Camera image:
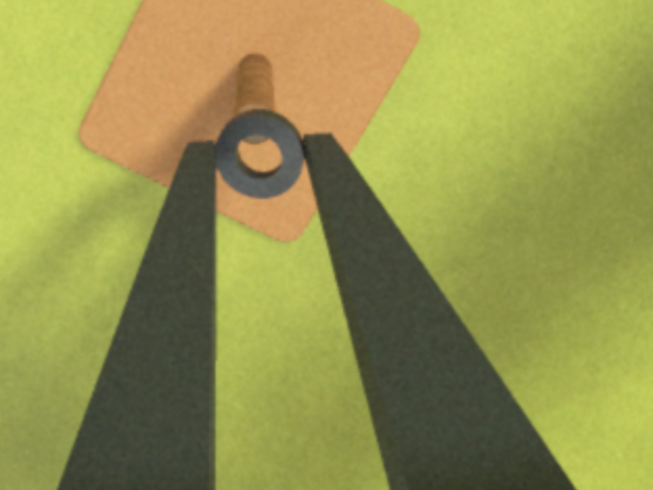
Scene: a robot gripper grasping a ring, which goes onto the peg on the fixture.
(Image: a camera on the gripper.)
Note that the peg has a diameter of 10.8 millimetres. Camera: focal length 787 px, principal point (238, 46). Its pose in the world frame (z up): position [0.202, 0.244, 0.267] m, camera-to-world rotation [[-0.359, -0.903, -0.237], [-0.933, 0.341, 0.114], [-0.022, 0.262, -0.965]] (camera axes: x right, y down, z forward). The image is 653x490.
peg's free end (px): (254, 125)
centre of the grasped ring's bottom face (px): (261, 150)
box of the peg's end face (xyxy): [236, 108, 272, 142]
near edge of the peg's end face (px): (254, 108)
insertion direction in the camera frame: [0.02, -0.26, 0.96]
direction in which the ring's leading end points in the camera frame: [0.19, -0.26, 0.95]
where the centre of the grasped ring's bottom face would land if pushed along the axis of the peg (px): (261, 143)
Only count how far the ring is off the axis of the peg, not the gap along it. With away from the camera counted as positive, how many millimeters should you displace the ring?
-5 mm
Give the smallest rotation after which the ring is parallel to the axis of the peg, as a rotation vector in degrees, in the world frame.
[9, -3, 0]
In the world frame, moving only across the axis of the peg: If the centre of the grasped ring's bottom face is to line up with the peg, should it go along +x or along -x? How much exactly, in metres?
0.005 m +x
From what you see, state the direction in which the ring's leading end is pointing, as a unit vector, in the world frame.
[-0.06, -0.16, -0.99]
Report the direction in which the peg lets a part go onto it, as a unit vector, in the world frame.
[0.00, 0.00, -1.00]
